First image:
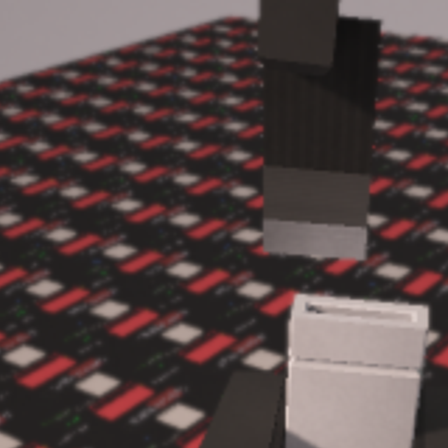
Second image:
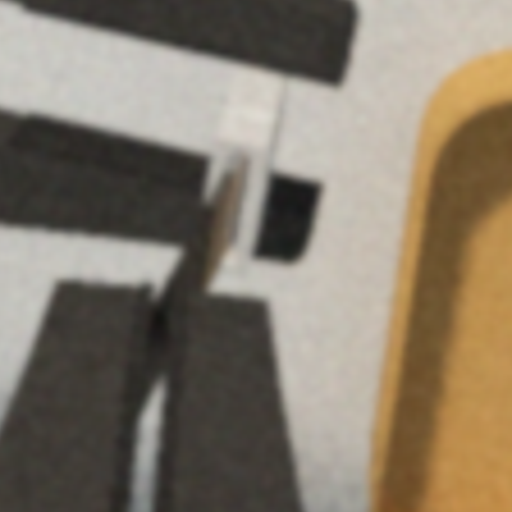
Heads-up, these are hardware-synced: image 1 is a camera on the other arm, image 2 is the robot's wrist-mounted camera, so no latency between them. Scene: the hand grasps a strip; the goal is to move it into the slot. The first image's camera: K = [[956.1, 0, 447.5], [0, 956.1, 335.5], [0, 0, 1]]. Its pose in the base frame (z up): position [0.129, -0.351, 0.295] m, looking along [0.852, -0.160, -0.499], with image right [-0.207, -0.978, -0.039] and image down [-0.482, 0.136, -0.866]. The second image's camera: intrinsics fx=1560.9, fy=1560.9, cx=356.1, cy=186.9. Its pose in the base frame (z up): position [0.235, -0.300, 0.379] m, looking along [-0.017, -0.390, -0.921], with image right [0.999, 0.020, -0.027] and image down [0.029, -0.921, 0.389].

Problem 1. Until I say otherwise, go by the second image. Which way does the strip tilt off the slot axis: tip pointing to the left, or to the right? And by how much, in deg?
Right, 7°
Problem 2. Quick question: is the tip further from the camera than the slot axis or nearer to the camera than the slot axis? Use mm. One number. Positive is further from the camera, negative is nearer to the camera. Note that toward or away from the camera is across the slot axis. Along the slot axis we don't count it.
-5
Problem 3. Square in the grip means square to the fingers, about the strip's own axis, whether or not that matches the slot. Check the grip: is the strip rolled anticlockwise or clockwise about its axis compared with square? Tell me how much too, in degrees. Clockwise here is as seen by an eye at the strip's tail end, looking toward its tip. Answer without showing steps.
Clockwise, 3°
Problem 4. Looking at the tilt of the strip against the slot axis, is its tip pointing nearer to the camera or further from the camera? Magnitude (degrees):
Further, 1°
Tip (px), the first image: x=315, y=253
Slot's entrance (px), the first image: x=361, y=311
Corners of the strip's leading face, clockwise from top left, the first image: x=265, y=247, x=365, y=255, x=364, y=260, x=263, y=252
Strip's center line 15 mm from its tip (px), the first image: x=319, y=122
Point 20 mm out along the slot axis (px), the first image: x=377, y=134
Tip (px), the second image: x=233, y=199
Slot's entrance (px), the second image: x=231, y=210
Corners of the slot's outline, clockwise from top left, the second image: x=230, y=157, x=250, y=161, x=232, y=261, x=213, y=257
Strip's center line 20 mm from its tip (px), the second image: x=165, y=327
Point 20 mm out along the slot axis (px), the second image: x=197, y=341
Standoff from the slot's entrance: 6 mm
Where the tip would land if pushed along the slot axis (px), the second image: x=242, y=163
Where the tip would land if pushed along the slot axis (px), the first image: x=311, y=305
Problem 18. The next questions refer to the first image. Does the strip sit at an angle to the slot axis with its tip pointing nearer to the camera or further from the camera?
Further
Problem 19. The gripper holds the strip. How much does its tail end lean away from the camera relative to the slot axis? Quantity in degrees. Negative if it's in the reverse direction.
-7
